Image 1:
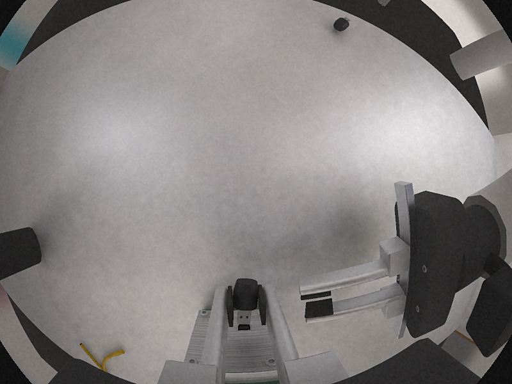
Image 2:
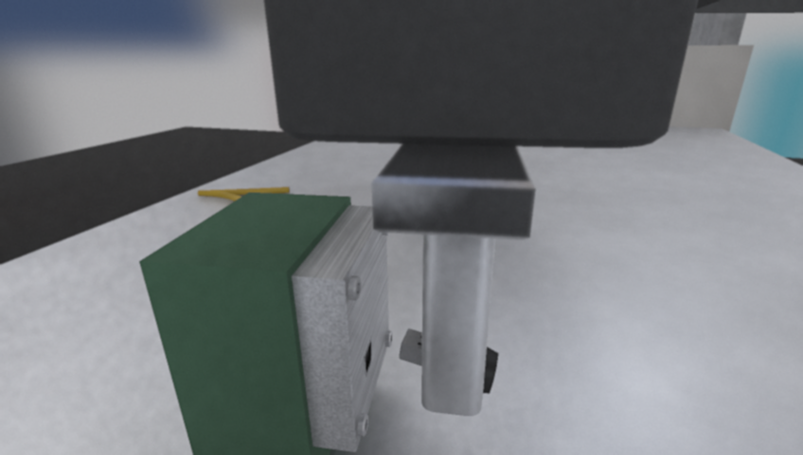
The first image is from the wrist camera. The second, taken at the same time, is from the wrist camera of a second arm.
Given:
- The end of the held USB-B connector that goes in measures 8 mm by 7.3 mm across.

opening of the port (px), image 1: [244, 326]
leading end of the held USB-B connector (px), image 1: [243, 321]
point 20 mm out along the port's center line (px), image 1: [242, 305]
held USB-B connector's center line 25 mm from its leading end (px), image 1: [246, 287]
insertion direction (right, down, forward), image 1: [0.03, 1.00, 0.02]
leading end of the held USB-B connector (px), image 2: [403, 344]
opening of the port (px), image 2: [368, 357]
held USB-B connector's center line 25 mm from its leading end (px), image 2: [480, 368]
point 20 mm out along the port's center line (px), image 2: [429, 364]
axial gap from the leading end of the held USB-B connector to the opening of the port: 11.6 mm
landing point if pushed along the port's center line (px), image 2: [367, 341]
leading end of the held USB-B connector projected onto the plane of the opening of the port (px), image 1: [244, 333]
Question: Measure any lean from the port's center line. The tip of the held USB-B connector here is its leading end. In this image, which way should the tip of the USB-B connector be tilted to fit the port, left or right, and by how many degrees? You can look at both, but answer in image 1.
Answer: Right, 8 degrees
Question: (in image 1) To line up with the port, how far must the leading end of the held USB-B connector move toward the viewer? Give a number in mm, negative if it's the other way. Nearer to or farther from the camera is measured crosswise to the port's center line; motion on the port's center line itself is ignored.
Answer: -6.8
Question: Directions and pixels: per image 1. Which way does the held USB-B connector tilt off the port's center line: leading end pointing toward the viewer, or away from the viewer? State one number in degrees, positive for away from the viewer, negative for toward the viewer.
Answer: -9
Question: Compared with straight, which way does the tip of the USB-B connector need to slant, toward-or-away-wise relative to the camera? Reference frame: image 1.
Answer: Away from the camera
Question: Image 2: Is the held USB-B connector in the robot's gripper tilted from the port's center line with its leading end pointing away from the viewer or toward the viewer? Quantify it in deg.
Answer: 0°
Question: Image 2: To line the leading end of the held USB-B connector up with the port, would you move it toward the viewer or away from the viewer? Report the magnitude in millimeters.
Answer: away, 4.3 mm
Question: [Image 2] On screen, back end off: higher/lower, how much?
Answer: Lower, 12°
